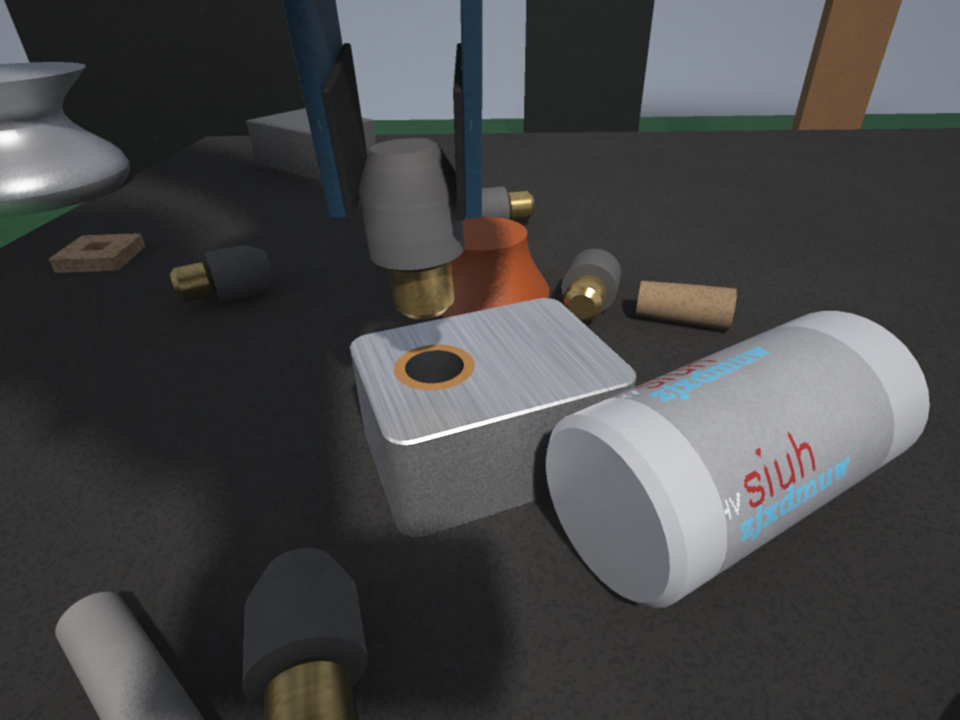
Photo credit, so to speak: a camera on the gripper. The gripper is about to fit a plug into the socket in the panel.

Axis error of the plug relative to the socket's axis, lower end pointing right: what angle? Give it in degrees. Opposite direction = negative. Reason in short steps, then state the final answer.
Lower end at (425, 308)
30 mm back along its center line: (407, 173)
If it were straight, that would be at (413, 173)
The difference has a component of 6.3 px left
At about 5.13 px/mm, that's 6.3 / 5.13 = 1.2 mm
Its top leans asin(1.2 / 30) = 2° that way, so its lower end points right
So: 2

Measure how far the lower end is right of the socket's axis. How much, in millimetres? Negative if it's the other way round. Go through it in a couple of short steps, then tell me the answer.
Lower end at (425, 308), socket at (434, 366)
Gap along the axis ≈ 15.7 mm
Pushed straight in, it lands at (429, 366)
Its miss has a component of 4.6 px left
Scale that way ≈ 4.19 px/mm
Offset = 4.6 / 4.19 = 1.1 mm
So: -1.1
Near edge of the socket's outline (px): (435, 383)
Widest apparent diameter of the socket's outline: 59 px
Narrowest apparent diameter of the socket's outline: 33 px
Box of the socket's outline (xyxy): [405, 350, 463, 383]
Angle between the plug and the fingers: 14 deg
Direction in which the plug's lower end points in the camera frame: [0.06, 0.84, 0.54]
